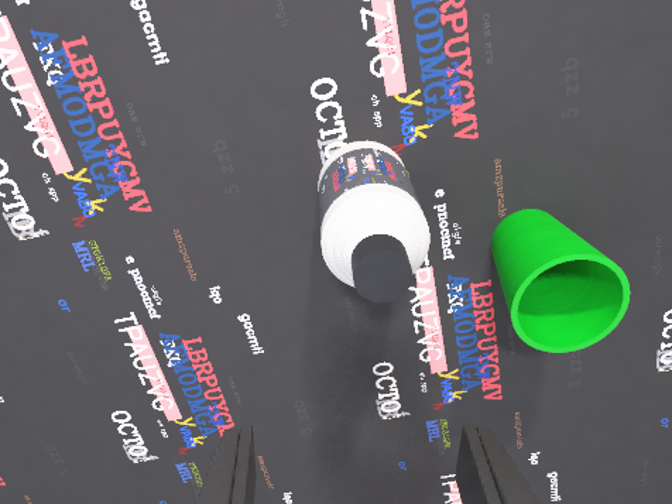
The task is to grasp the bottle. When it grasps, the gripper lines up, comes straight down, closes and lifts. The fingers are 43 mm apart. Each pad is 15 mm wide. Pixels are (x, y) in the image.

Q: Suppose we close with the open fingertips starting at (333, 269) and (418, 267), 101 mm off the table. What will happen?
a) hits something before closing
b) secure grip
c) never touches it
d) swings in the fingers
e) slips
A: b
